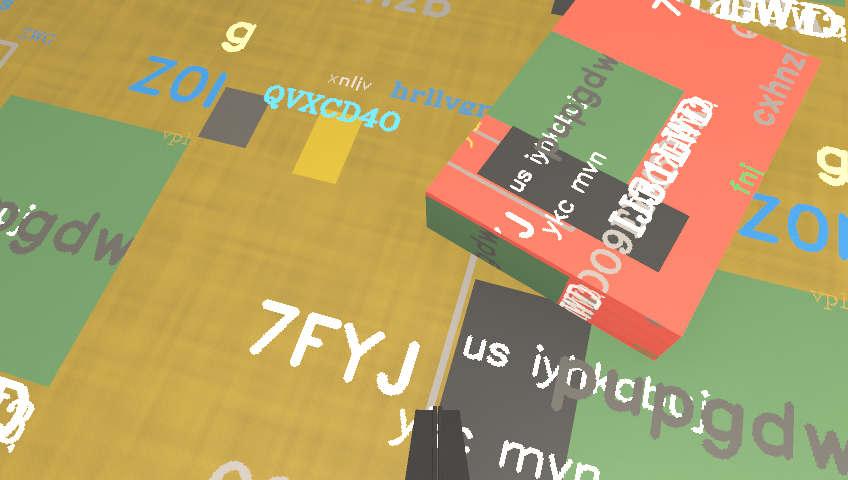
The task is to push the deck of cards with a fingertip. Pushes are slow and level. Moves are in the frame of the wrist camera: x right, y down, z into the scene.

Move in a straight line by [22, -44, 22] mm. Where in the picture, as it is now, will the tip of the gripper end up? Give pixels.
[531, 208]

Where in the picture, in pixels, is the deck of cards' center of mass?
[624, 143]

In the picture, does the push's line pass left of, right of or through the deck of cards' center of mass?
Left of it

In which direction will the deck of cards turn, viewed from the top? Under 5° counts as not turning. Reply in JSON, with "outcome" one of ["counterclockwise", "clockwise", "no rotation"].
{"outcome": "clockwise"}
